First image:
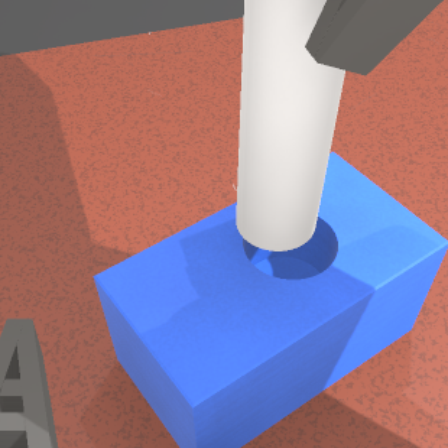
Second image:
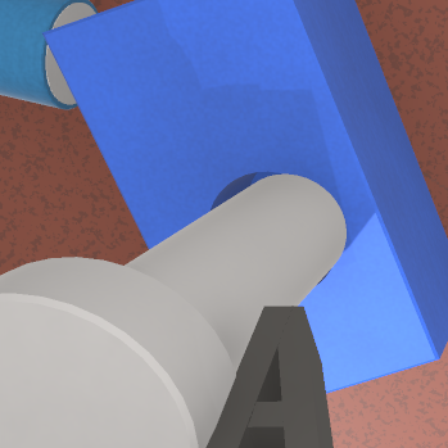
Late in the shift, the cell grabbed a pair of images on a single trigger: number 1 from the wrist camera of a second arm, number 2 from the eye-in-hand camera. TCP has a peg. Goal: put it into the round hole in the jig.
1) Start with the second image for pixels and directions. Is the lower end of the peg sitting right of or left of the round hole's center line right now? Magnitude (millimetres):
right, 4.3 mm
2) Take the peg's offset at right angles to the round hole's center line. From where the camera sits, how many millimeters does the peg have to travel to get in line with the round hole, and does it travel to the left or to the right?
4.3 mm, to the left
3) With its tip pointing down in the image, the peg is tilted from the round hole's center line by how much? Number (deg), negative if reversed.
-1
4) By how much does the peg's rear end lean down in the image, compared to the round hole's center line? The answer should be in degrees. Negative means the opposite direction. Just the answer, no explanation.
1
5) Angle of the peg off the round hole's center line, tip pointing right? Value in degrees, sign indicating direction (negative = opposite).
0
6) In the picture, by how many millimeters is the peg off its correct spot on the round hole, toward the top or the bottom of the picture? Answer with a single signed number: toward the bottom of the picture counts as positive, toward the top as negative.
-2.2 mm
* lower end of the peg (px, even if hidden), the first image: (275, 227)
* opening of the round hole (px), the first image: (290, 242)
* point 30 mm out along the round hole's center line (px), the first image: (303, 135)
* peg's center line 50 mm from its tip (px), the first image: (299, 14)
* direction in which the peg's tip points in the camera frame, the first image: [0.00, 0.60, 0.80]
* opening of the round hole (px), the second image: (273, 235)
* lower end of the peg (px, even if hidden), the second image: (294, 225)
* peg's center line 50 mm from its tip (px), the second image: (156, 342)
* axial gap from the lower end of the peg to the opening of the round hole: 1.4 mm
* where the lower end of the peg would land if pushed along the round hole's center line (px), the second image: (297, 222)
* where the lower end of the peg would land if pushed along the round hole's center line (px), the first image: (274, 231)
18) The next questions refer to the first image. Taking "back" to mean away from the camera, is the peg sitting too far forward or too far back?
too far back
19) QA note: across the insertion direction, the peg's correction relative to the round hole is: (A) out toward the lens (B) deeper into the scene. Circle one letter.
A
